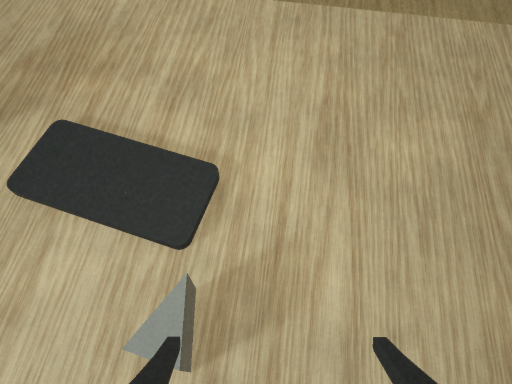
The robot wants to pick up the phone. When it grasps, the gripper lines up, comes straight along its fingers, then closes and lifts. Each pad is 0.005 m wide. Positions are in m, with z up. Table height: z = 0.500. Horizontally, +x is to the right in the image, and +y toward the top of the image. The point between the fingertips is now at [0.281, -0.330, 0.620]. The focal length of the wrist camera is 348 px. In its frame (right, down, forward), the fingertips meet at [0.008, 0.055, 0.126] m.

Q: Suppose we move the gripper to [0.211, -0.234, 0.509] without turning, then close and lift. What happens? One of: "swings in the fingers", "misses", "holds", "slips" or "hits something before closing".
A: hits something before closing
